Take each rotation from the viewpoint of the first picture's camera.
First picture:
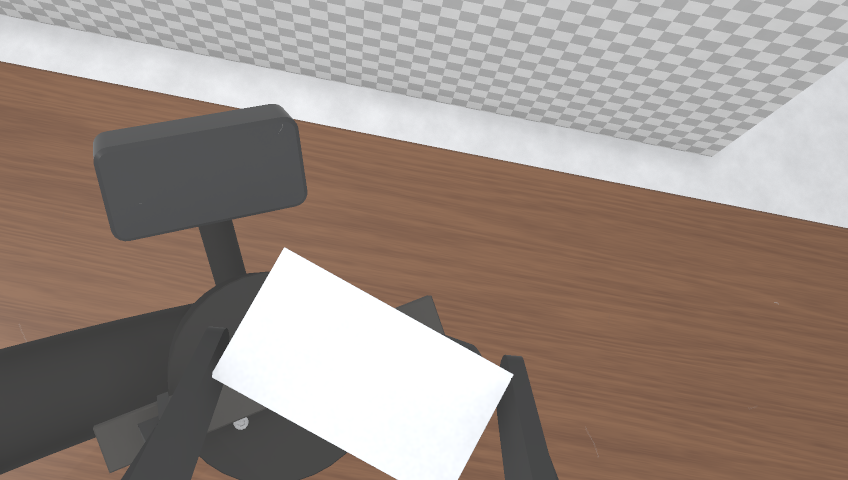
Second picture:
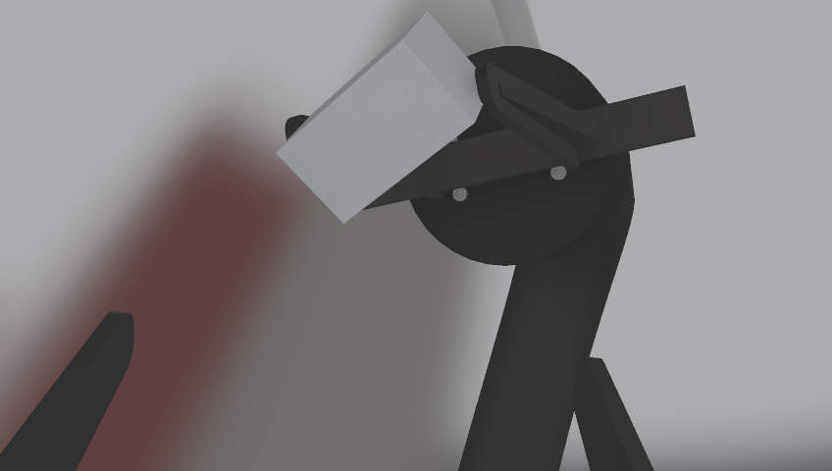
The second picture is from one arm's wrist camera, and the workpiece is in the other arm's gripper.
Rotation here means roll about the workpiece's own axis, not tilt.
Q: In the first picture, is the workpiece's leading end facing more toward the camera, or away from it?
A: away

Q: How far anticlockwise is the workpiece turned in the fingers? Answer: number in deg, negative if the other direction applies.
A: -23.3

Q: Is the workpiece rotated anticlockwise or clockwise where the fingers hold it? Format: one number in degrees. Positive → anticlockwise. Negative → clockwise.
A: -23.3
